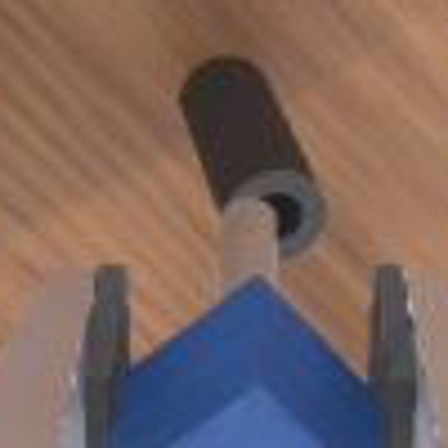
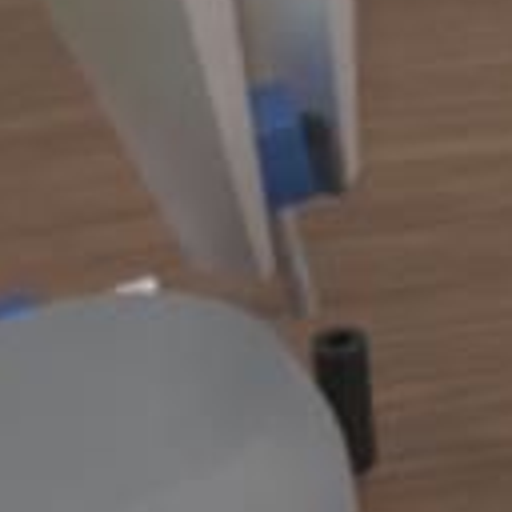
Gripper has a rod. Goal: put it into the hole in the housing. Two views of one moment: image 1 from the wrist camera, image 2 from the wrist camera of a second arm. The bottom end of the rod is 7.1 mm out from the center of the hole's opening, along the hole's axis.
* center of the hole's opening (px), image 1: (275, 216)
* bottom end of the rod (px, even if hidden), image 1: (248, 217)
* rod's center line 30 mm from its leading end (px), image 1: (247, 397)
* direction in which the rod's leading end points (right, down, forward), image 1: [0.01, -0.50, 0.87]
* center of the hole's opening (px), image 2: (338, 340)
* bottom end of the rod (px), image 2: (303, 313)
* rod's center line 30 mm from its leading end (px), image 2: (266, 181)
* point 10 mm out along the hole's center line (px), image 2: (334, 293)
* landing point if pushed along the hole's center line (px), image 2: (307, 346)
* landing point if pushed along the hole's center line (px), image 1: (234, 182)

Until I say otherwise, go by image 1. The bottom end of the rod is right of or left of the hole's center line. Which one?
left

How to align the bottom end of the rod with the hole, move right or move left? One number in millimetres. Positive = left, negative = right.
-2.5

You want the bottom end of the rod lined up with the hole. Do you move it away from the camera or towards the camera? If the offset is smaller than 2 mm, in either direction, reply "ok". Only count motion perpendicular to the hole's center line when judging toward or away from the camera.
away

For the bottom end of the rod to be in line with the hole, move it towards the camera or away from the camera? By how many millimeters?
away, 5.5 mm

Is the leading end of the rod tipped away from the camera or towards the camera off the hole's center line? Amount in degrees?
away, 5.1 degrees

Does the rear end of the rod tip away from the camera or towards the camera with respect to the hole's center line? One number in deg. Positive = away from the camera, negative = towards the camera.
-5.1
